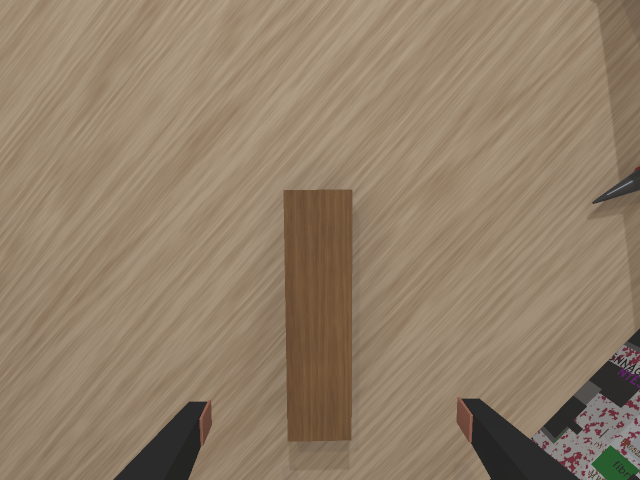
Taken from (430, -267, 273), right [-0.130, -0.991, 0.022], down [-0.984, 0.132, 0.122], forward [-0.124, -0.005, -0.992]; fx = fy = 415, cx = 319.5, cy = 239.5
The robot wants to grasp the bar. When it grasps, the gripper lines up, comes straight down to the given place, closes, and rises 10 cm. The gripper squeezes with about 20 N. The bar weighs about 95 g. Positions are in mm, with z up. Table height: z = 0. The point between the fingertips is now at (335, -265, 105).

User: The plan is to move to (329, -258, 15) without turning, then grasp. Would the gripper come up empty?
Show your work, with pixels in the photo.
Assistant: Open fingertips: (236, 347) and (398, 345)
Their height above the table: 15 mm
Way in: clear.
The fingers overlap it by 9 mm from their tips.
Width at the pads: 40 mm
Once gripped, the pads press on it head-on.
Weight: about 95 g
Center of mass: (318, 314), 20 mm horizontally from the middle of where it's gripped
The pads can hold that.
Answer: No

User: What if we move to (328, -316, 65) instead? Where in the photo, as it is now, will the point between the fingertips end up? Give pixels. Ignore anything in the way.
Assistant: (428, 369)
